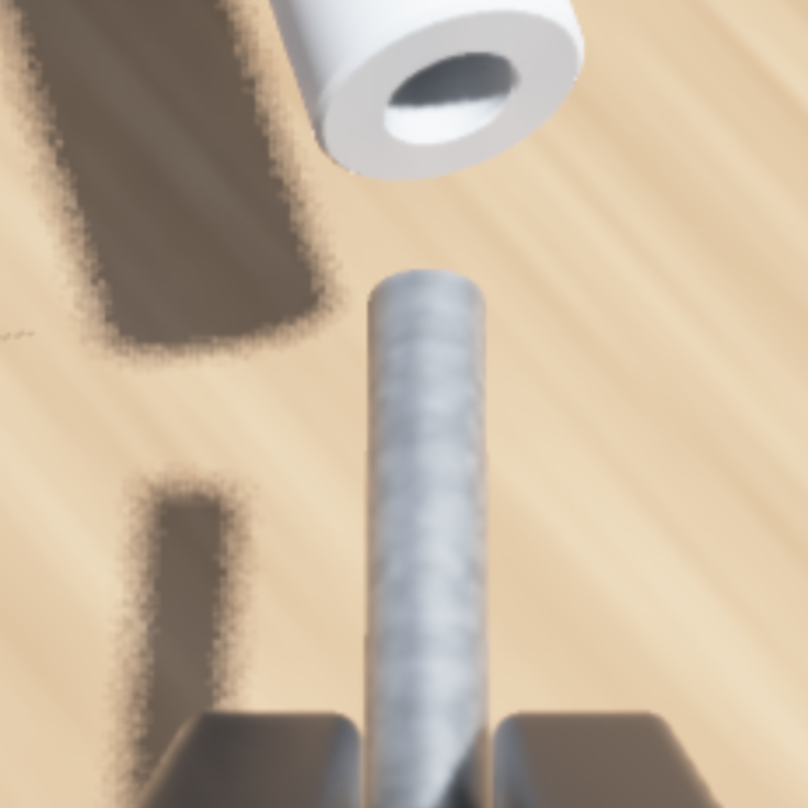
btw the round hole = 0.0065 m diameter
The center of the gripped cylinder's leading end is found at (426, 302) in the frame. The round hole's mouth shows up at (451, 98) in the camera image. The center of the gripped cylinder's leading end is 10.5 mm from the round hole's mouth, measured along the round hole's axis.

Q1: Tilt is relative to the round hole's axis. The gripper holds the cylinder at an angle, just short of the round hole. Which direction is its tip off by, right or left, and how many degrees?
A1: Right, 16 degrees
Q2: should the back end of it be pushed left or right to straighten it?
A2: right
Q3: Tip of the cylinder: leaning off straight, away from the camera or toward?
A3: Away
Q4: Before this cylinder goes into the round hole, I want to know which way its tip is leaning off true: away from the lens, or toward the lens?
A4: Away from the lens
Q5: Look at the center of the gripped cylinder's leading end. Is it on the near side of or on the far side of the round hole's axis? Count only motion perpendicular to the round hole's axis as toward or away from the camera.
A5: near side
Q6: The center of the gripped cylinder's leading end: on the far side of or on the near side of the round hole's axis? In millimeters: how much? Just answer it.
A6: near side, 1.3 mm
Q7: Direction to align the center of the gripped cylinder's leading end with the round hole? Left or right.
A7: right
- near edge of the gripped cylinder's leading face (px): (416, 269)
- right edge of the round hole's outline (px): (514, 74)
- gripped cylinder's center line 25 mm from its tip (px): (426, 795)
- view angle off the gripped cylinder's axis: 57°
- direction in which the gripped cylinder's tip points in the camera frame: [0.00, -0.94, 0.33]
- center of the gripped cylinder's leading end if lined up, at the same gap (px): (516, 282)
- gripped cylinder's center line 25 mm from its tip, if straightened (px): (591, 785)
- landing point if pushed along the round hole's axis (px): (363, 116)
